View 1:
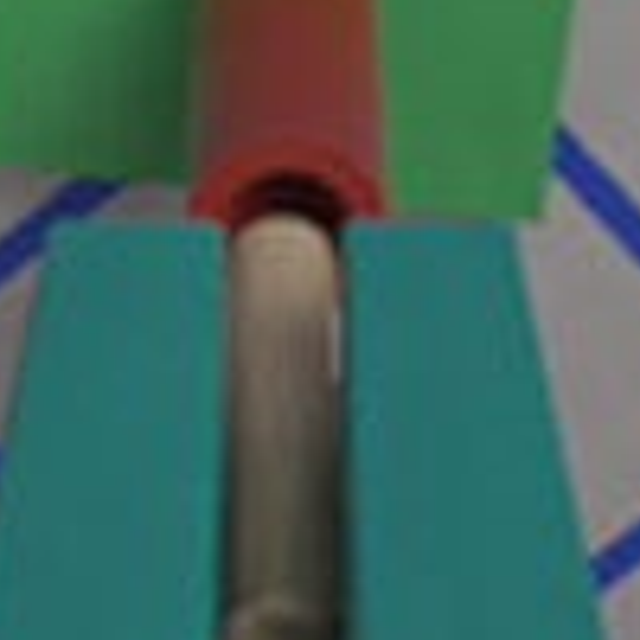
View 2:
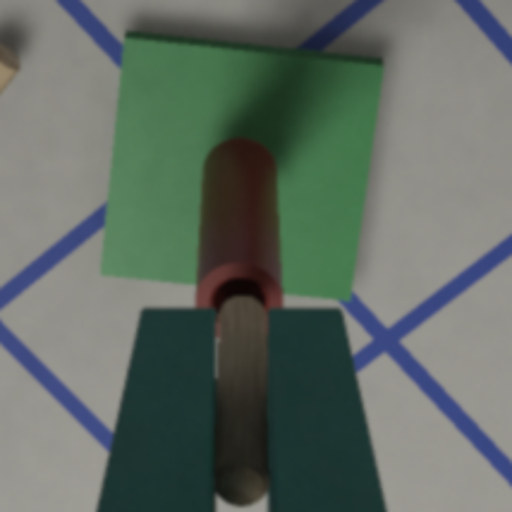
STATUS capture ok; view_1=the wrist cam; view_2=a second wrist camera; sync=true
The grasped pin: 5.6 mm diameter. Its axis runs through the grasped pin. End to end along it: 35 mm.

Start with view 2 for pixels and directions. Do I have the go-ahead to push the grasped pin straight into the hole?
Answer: Yes. It's lined up and straight, so push it straight in.
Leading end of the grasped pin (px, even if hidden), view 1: (279, 262)
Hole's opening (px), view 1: (287, 231)
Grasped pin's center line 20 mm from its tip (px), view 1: (281, 472)
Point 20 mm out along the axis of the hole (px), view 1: (287, 436)
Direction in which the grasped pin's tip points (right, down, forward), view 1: [0.00, -0.26, 0.97]
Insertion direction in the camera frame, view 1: [0.00, -0.26, 0.97]
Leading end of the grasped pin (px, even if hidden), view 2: (242, 314)
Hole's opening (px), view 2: (239, 303)
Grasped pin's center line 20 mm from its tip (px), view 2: (241, 405)
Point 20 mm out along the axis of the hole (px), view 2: (239, 390)
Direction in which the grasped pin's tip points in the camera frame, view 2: [0.00, -0.26, 0.96]
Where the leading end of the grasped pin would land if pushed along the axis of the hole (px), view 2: (242, 302)
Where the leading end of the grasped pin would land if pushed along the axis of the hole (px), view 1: (279, 233)
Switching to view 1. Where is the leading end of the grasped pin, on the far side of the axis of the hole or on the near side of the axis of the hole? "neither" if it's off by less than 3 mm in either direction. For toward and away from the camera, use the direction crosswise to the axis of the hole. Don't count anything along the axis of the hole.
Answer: neither
